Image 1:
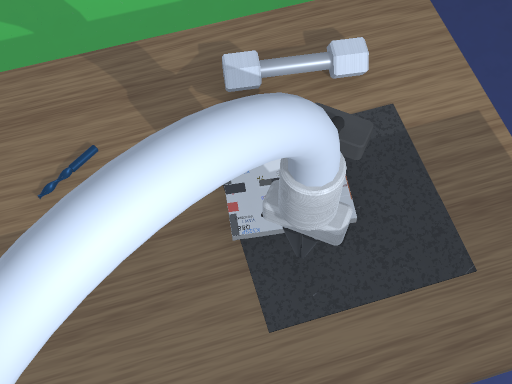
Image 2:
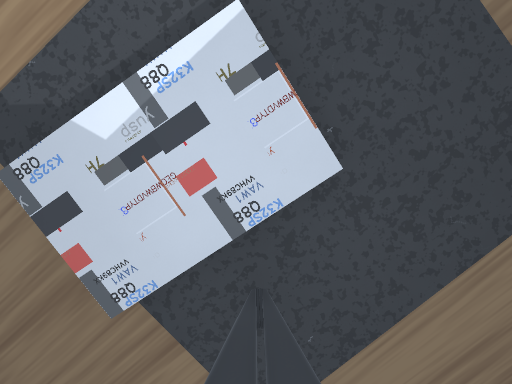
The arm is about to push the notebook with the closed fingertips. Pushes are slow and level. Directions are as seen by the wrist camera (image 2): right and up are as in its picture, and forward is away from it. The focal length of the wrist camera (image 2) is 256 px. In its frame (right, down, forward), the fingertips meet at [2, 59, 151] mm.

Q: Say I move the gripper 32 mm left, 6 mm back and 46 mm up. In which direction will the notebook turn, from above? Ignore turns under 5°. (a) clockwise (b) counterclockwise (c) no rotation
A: c

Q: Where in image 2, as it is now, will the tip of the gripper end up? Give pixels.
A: [203, 214]

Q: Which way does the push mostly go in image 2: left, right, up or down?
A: up

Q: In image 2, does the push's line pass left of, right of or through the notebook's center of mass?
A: Through it
